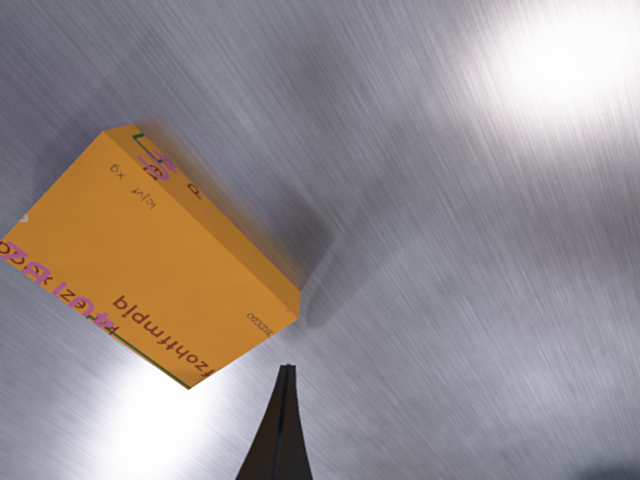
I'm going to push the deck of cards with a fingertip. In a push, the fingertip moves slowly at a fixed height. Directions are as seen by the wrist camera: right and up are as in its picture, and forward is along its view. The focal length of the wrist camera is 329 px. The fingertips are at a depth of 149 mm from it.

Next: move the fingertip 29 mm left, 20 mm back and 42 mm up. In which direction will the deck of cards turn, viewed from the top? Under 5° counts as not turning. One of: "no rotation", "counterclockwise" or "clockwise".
counterclockwise
